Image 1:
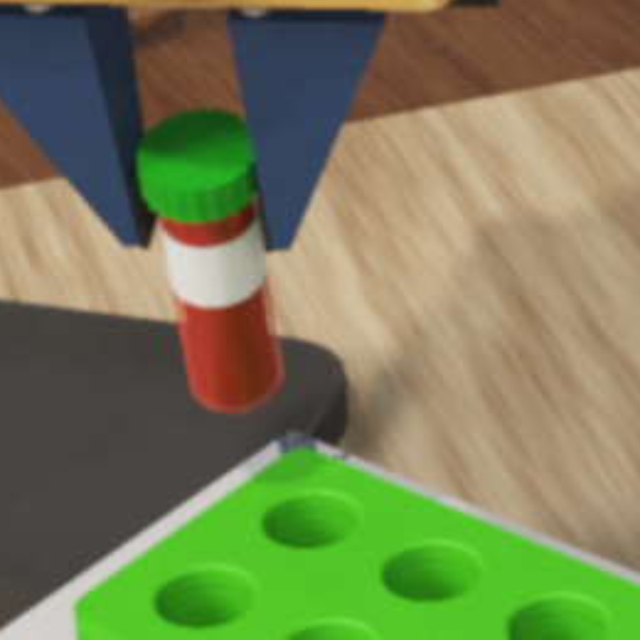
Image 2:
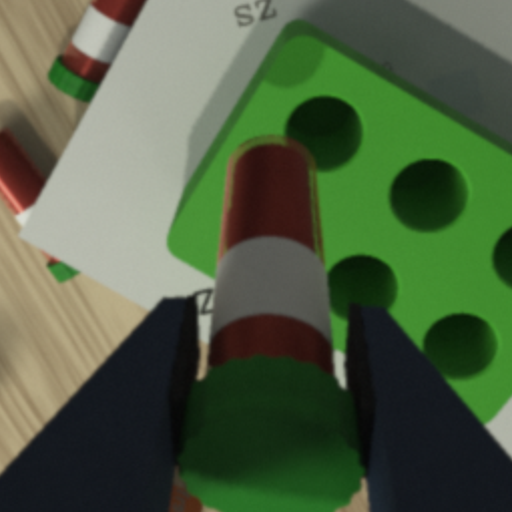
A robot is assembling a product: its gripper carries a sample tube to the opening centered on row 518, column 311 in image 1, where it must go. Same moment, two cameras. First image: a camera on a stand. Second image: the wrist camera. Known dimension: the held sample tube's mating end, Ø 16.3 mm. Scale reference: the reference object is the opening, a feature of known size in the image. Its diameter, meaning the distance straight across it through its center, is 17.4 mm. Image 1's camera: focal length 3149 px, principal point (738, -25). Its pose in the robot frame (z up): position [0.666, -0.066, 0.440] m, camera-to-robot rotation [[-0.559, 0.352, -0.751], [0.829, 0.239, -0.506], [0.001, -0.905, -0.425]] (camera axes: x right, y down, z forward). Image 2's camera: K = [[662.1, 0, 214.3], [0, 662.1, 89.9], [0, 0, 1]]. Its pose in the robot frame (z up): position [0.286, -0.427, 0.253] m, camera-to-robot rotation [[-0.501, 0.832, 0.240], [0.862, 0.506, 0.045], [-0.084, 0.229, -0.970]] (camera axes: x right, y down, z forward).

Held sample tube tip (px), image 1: (237, 382)
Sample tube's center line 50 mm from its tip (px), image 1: (202, 180)
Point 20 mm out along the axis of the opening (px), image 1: (304, 425)
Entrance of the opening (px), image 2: (324, 133)
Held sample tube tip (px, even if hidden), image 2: (271, 169)
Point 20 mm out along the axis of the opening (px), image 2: (332, 163)
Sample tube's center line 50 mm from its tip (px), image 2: (270, 414)
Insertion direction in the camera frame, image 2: [0.08, -0.23, 0.97]
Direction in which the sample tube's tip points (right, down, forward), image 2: [0.08, -0.48, 0.87]
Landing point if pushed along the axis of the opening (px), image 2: (271, 126)
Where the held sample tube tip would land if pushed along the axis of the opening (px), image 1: (247, 512)
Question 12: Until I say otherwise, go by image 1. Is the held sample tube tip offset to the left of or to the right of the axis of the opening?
Left
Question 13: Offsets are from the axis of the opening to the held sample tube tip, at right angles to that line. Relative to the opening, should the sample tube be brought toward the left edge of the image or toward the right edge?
It should be brought toward the right edge.
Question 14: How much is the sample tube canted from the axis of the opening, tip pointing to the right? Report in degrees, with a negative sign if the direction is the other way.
3
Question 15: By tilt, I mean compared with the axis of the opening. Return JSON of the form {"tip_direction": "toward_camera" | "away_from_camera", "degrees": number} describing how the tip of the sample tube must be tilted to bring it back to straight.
{"tip_direction": "toward_camera", "degrees": 15}
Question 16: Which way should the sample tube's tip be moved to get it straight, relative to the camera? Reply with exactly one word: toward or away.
toward
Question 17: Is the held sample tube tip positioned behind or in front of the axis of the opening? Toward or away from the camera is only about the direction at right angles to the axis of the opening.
Behind
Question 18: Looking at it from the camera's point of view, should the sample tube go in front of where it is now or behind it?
front
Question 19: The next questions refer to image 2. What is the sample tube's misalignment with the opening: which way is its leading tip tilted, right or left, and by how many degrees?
Right, 2 degrees
